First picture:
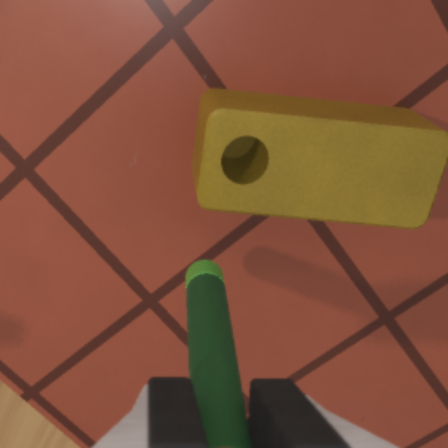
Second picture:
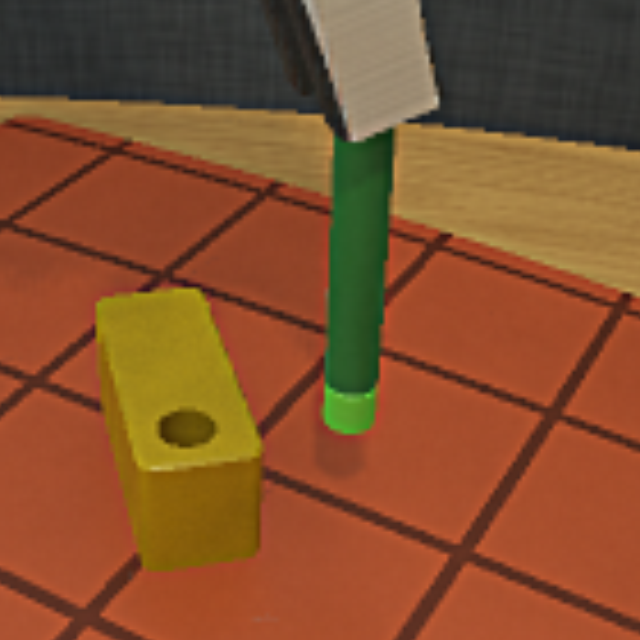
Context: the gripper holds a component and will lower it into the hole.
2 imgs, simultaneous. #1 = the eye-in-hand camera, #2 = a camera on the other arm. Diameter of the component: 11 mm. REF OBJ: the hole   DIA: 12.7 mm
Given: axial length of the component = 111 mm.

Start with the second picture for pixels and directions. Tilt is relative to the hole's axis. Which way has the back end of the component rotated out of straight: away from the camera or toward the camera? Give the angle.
Toward the camera, 2°
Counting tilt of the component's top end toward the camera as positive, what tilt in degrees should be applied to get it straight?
-2°
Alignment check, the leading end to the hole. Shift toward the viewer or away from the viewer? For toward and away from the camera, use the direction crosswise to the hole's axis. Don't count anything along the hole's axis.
toward
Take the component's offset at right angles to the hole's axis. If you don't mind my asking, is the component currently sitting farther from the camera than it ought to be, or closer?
farther
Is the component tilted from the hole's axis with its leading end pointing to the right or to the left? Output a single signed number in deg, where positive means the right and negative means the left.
2
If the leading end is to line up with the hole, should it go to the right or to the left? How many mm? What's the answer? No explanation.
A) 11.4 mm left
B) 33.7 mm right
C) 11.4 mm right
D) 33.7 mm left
D
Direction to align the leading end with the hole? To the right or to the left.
left
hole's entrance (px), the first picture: (245, 160)
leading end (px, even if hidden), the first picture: (204, 276)
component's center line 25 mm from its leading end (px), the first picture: (208, 313)
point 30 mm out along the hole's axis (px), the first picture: (260, 196)
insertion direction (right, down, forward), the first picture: [-0.01, -0.56, 0.83]
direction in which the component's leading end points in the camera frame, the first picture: [0.02, -0.52, 0.85]
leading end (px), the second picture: (349, 419)
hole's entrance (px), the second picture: (186, 428)
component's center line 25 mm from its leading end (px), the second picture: (354, 323)
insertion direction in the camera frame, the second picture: [0.00, 0.72, 0.70]
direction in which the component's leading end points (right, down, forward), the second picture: [0.03, 0.69, 0.73]
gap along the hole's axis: 1.8 mm
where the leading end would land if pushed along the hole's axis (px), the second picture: (348, 426)
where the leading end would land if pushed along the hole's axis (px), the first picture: (203, 273)
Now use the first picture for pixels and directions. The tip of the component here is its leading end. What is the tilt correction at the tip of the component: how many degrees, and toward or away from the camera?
3° toward the camera
